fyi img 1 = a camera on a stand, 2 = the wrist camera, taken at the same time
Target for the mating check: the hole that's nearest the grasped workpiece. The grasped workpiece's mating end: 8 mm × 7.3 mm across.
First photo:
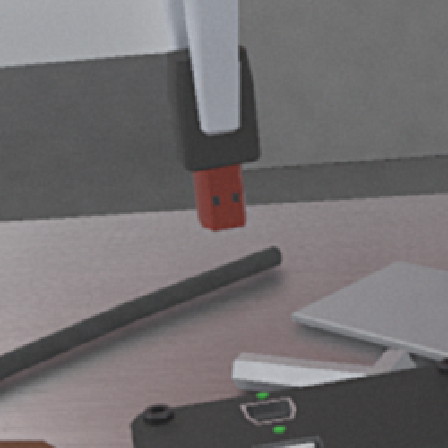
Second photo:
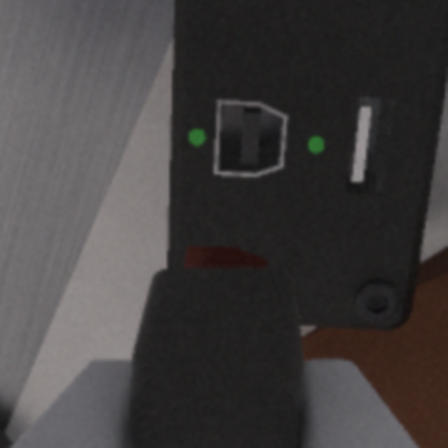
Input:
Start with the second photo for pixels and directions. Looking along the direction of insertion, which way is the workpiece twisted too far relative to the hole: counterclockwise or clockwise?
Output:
counterclockwise

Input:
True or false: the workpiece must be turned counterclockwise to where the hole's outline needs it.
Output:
False

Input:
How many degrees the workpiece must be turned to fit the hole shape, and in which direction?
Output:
4° clockwise

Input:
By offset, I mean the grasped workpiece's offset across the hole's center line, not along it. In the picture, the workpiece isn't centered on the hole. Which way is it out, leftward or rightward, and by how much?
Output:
Leftward, 2.0 mm

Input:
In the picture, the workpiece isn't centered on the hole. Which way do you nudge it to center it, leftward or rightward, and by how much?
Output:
Rightward, 2.0 mm

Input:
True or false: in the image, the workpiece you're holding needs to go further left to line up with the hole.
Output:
False

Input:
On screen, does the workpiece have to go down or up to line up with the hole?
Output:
Up

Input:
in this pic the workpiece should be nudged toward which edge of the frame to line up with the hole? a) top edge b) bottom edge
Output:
a
